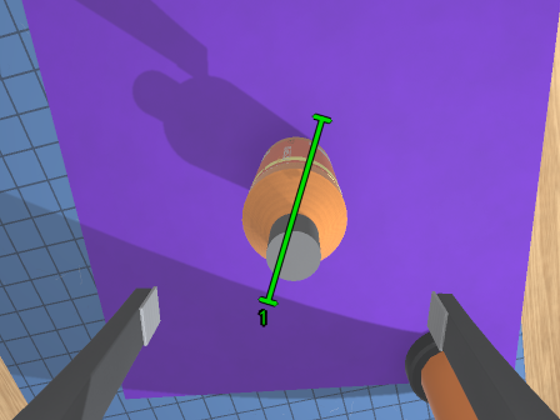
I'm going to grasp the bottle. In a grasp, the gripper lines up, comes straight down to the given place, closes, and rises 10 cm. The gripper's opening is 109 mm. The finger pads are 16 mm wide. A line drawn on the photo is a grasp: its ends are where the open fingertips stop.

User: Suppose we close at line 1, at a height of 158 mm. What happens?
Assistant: It's held firmly, and lifts cleanly.
